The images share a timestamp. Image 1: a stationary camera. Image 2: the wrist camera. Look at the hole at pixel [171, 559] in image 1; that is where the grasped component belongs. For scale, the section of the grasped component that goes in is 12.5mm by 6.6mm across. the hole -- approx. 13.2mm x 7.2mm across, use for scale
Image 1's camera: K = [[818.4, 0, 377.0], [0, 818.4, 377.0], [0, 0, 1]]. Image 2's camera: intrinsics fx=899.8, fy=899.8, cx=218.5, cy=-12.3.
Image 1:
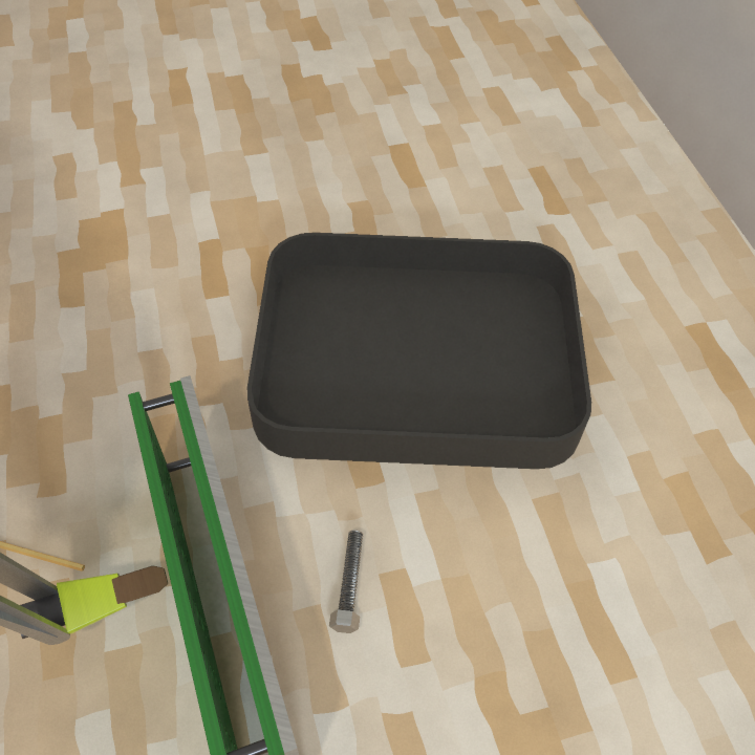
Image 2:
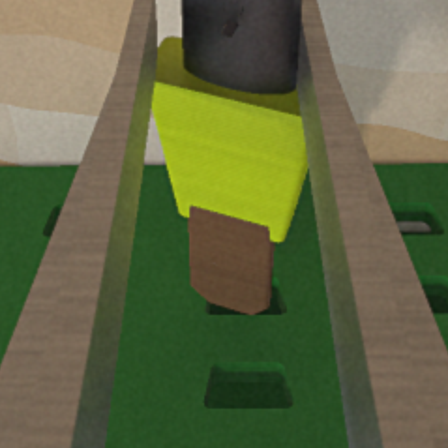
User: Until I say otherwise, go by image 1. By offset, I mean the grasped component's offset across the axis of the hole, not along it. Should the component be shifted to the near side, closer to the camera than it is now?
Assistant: Yes
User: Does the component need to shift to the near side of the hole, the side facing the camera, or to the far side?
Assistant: near
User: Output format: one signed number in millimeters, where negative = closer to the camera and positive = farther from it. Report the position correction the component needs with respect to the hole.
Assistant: -9.6
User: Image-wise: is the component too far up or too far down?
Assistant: Too far down
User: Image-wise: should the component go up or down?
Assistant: Up
